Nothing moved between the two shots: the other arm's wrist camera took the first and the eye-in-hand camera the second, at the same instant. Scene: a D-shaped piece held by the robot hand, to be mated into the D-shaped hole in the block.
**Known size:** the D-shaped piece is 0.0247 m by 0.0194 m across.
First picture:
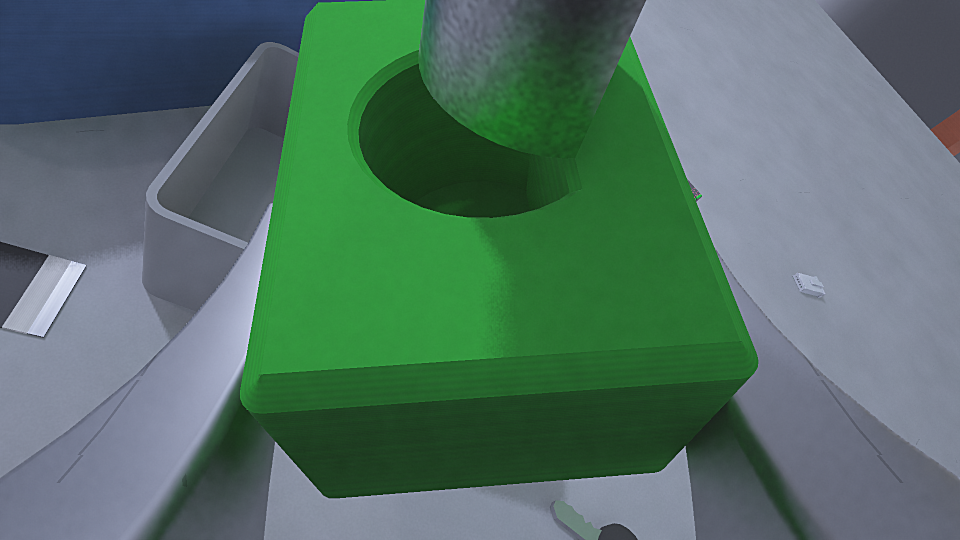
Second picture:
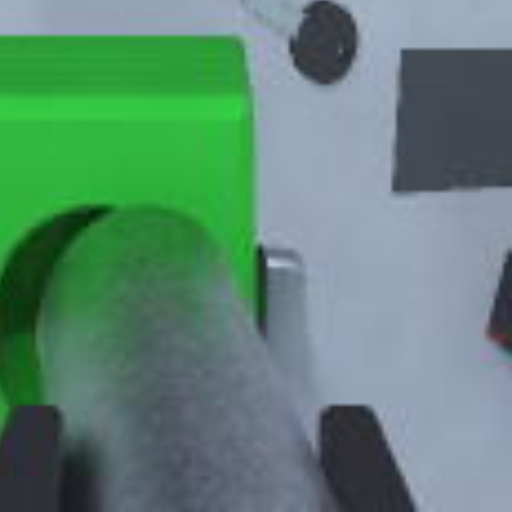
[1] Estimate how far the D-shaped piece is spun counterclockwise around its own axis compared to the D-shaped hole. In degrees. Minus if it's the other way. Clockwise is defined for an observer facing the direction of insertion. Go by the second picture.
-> -24
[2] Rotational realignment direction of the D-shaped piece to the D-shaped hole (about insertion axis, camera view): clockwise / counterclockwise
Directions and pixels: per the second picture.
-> counterclockwise
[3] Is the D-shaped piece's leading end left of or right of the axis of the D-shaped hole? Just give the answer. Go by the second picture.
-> Right
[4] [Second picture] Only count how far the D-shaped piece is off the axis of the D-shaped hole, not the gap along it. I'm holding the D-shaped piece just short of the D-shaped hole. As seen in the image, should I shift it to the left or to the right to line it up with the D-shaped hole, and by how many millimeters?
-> To the left, 5.5 mm
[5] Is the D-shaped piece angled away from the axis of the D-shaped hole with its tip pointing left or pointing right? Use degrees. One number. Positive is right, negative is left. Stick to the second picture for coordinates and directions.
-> -11
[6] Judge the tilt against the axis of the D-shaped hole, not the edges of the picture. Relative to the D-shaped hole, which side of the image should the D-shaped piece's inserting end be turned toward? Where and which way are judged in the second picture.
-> Right
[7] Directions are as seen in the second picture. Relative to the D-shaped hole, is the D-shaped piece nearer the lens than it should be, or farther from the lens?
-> Nearer
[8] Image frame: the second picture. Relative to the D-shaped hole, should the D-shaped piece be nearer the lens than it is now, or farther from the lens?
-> Farther
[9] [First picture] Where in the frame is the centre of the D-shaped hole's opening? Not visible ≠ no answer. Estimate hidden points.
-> (481,117)
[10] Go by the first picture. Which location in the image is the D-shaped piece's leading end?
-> (535,75)
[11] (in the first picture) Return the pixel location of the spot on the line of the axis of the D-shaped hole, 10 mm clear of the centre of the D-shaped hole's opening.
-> (482,30)
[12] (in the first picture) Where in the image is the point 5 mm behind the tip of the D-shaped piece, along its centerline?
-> (548,32)
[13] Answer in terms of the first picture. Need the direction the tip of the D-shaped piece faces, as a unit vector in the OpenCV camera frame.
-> [-0.20, 0.58, 0.79]
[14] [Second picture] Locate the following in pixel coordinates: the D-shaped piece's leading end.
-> (138,319)
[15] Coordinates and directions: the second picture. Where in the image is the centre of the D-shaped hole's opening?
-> (92,333)
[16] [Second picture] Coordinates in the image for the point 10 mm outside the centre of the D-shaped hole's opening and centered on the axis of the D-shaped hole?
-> (84,381)
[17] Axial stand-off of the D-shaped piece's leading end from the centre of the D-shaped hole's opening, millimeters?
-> 2.8 mm
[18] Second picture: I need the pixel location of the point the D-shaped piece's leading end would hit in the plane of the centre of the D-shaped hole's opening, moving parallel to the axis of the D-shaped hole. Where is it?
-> (140,306)
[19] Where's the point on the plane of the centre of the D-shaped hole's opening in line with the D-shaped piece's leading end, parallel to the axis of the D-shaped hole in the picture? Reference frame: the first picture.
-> (532,97)
